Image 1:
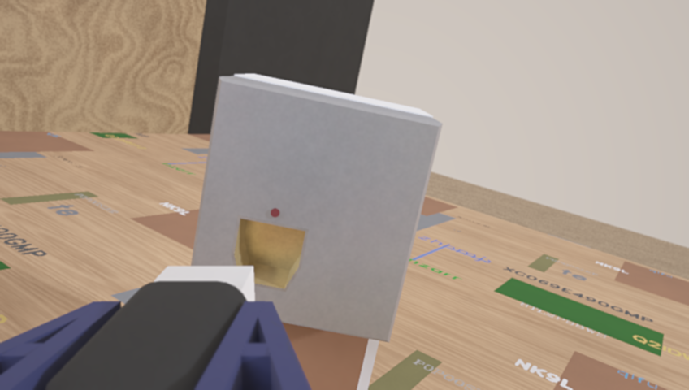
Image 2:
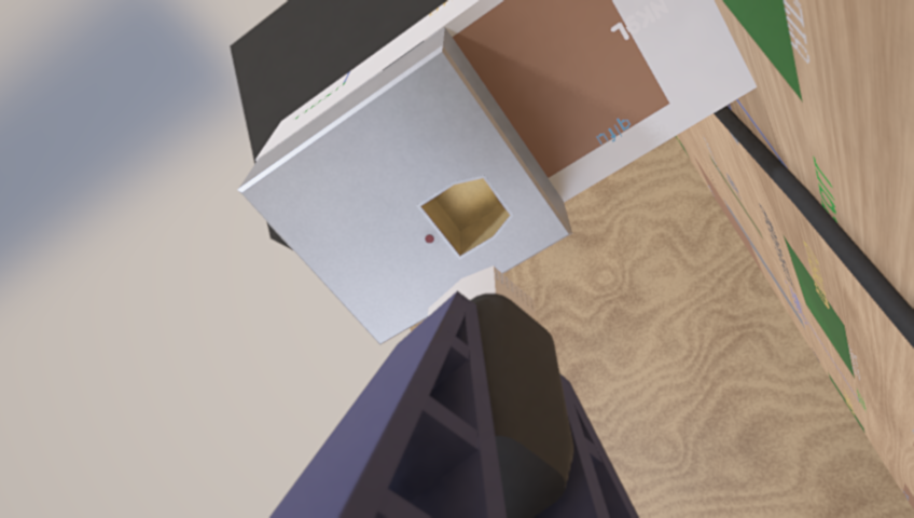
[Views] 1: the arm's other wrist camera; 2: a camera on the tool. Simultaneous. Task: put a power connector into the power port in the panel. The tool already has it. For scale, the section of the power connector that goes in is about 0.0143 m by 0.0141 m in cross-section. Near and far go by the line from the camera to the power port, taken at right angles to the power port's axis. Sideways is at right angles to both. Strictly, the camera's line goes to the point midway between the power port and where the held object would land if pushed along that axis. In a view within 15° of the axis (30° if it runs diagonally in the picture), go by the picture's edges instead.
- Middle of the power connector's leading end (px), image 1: (213, 304)
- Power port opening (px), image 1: (267, 255)
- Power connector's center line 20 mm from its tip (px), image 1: (176, 367)
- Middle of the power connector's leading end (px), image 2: (485, 306)
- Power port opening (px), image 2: (468, 214)
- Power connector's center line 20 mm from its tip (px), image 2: (488, 379)
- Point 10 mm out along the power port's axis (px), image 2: (468, 236)
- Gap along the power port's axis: 28.6 mm
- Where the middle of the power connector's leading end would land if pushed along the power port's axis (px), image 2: (481, 232)
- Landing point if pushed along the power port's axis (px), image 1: (245, 250)

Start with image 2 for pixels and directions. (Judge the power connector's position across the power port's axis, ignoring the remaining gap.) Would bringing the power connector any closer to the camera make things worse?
No

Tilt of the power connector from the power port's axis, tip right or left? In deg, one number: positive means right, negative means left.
0

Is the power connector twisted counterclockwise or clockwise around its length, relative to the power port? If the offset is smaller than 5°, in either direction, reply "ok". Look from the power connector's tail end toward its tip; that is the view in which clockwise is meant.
Counterclockwise

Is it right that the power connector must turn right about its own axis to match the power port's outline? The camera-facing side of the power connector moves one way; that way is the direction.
Yes

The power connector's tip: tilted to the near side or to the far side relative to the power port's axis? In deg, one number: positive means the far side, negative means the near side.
0

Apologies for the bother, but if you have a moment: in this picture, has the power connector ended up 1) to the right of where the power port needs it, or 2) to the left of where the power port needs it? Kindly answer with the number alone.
1
